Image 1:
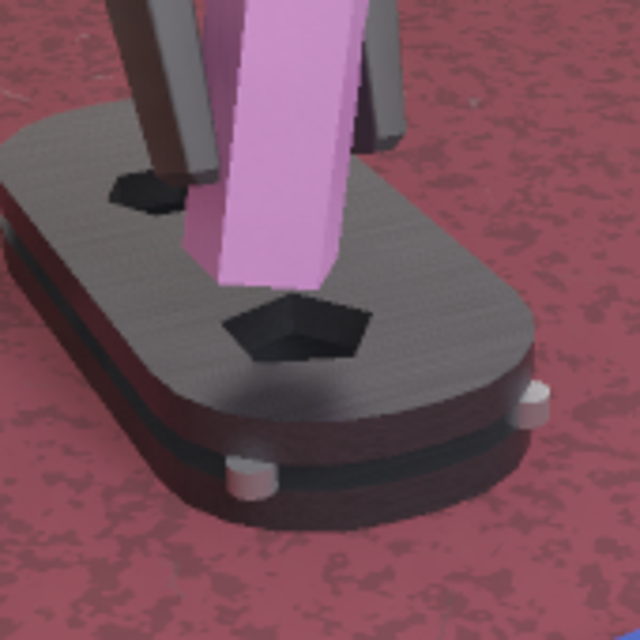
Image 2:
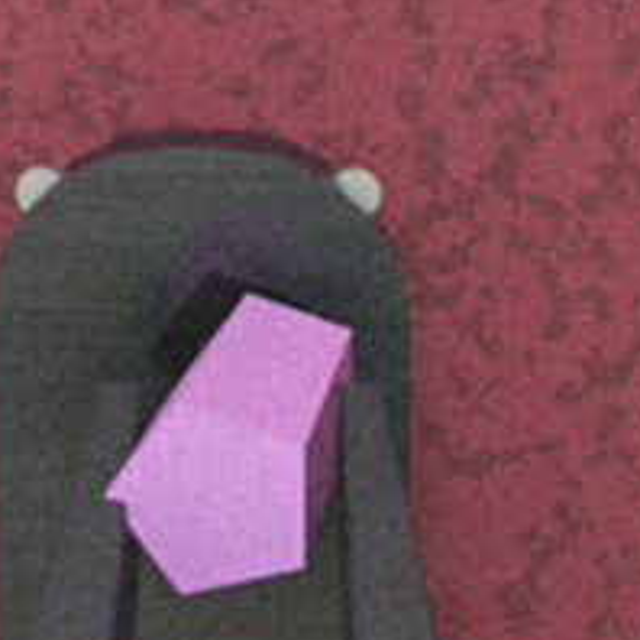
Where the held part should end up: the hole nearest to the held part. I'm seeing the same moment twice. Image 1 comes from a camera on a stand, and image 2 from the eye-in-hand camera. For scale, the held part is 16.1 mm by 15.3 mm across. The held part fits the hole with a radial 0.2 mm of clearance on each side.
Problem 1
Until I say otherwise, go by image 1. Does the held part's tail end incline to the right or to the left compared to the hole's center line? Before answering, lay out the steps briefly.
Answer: Leading end at (262, 261)
20 mm back along its center line: (283, 74)
If it were straight, that would be at (255, 78)
The difference has a component of 28.3 px to the right
At about 10.18 px/mm, that's 28.3 / 10.18 = 2.8 mm
Its tail end leans asin(2.8 / 20) = 8° that way, so its leading end points to the left
=> right

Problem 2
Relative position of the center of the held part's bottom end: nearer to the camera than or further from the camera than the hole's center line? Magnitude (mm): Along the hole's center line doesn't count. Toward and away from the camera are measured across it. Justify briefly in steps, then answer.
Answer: Image 1: leading end at (262, 261), hole at (299, 329)
Image 2: leading end at (276, 378), hole at (236, 353)
Let g be the gap along the axis, d the offset away from image 1's camera, and s the offset to the right in image 1
s ≈ -3.6 mm
In image 1 it looks 7.0 mm out along the axis: 0.88 g + 0.47 d = 7.0
In image 2 it looks 2.1 mm out along the axis: 0.28 g + 0.91 d - 0.29 s = 2.1
Solving: g = 8.8 mm, d = -1.5 mm
=> nearer, 1.5 mm

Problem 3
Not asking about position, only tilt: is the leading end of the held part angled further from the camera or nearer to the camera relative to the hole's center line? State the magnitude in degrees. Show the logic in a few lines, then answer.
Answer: If it were straight, the held part would be seen about 64° from end-on
It's seen about 69° from end-on
Its tail end leans 69 - 64 = 5° further from the camera, so its leading end points nearer to the camera
=> nearer, 5°
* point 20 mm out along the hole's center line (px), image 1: (293, 154)
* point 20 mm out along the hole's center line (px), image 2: (231, 418)
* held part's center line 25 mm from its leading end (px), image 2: (225, 479)
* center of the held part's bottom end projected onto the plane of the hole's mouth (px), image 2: (276, 351)
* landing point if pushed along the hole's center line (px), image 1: (265, 337)

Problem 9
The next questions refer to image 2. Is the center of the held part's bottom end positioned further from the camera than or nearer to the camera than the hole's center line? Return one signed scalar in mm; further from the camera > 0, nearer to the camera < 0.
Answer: -0.3

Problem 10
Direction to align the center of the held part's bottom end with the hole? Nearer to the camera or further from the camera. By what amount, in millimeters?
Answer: further, 0.3 mm
